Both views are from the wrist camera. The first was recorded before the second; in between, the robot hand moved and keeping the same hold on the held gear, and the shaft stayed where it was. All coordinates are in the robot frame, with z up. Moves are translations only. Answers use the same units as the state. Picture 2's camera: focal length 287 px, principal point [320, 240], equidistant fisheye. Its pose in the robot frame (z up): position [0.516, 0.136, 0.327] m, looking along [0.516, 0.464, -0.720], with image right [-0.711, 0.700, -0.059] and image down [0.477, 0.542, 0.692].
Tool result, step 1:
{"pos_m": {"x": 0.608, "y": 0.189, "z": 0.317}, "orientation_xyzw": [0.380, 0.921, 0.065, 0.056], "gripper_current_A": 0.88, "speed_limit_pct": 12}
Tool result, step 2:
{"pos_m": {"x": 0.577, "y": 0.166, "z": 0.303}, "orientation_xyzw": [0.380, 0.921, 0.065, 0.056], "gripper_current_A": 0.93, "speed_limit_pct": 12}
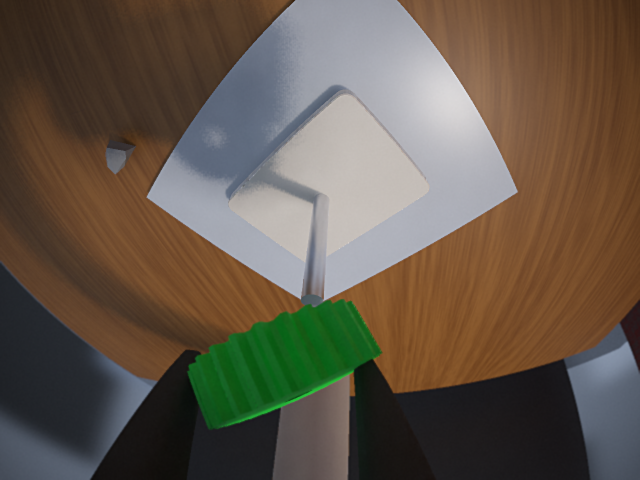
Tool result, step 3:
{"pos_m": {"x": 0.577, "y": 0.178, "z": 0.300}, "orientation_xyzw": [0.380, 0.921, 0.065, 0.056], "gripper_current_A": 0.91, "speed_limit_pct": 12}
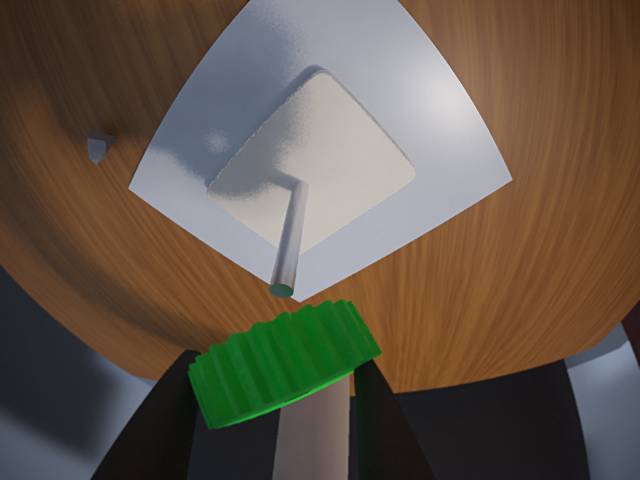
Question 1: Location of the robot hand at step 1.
{"x": 0.608, "y": 0.189, "z": 0.317}

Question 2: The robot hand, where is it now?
{"x": 0.577, "y": 0.178, "z": 0.300}

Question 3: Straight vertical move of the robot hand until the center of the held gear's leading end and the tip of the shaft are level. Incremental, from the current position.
{"x": 0.000, "y": 0.000, "z": -0.020}
